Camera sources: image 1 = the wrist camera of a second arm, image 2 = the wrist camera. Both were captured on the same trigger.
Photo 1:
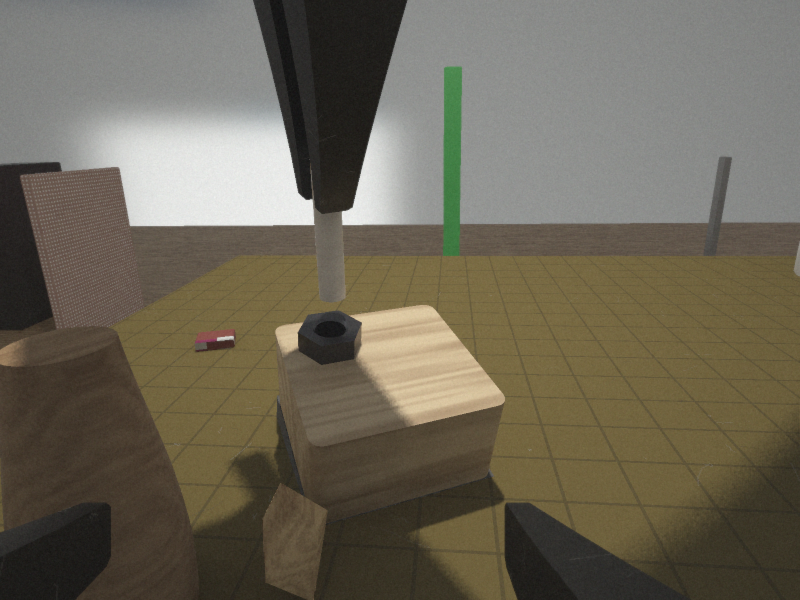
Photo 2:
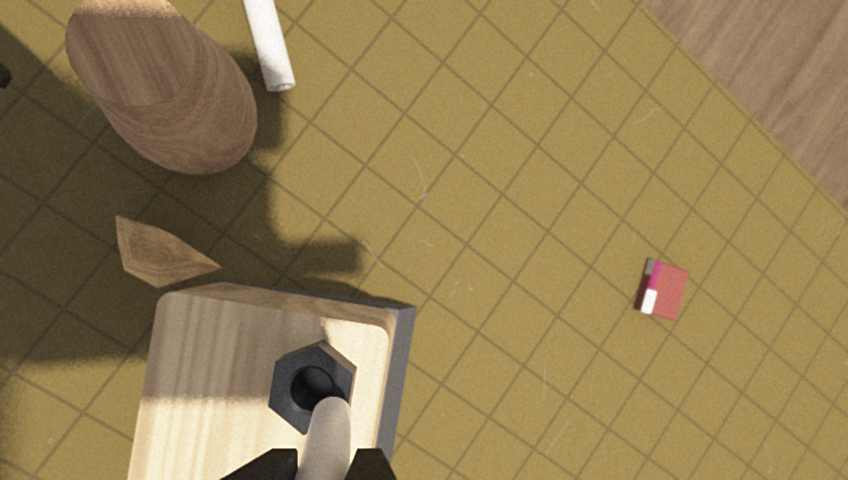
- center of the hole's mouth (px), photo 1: [330, 327]
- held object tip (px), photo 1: [332, 296]
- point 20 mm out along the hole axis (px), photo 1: [330, 276]
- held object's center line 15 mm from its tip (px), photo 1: [330, 256]
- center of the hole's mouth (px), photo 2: [310, 390]
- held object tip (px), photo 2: [332, 416]
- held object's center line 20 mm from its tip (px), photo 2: [327, 450]
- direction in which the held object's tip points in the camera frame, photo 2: [-0.12, 0.01, 0.99]
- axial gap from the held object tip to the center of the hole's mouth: 7.7 mm
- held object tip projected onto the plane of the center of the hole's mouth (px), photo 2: [337, 406]
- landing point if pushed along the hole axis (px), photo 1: [332, 315]
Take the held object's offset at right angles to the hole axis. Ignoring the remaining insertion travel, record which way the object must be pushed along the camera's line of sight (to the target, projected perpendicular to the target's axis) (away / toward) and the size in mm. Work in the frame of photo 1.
Toward, 7.8 mm
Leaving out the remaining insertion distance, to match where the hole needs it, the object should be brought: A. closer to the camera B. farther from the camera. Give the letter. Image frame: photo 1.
A
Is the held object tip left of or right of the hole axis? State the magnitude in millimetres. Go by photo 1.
0.7 mm right
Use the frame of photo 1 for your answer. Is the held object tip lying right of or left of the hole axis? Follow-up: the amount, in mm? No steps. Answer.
0.7 mm right
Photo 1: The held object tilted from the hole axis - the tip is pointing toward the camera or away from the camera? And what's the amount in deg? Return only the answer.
6° toward
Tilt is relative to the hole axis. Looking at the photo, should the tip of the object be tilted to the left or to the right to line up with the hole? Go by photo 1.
To the left.
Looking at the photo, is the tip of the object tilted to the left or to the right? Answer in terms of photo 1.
To the right.
